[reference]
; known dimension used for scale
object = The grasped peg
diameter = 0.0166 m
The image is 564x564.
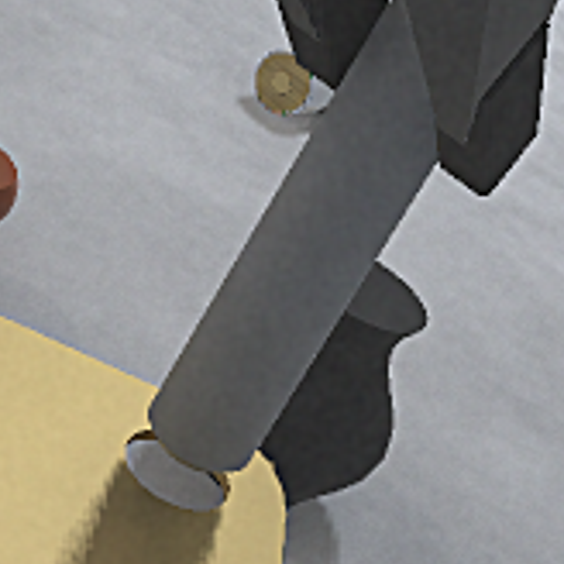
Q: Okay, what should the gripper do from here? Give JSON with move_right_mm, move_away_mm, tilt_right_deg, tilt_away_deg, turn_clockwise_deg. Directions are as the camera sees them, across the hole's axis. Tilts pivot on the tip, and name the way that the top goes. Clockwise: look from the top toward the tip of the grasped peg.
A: {"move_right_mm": 0.0, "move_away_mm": 0.0, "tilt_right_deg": 0, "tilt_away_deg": 0, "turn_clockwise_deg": 0}
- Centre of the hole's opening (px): [178, 469]
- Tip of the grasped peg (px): [194, 443]
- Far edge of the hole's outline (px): [194, 442]
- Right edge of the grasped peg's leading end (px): [231, 465]
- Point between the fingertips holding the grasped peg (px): [415, 95]
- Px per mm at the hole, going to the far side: 3.9
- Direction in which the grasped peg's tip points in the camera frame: [-0.51, 0.82, 0.26]
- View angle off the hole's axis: 57 deg
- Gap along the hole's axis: 0.0051 m
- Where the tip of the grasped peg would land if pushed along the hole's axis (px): [178, 469]
